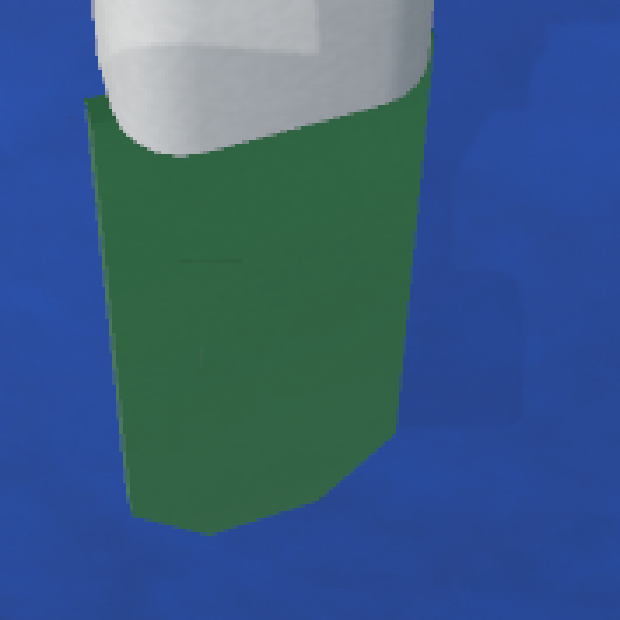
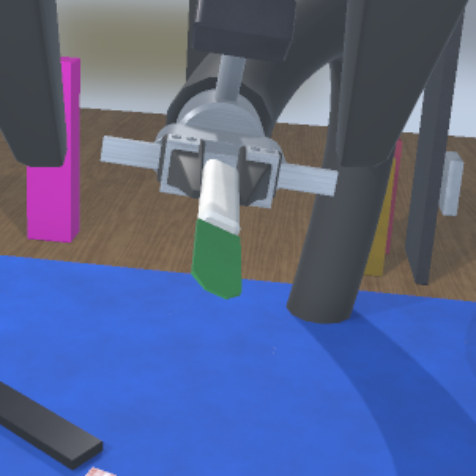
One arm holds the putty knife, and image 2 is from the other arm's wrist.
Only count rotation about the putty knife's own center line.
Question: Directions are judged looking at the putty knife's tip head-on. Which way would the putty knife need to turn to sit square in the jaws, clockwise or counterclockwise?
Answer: counterclockwise
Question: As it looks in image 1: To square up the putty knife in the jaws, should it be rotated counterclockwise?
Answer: no
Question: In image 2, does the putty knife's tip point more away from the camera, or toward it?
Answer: toward
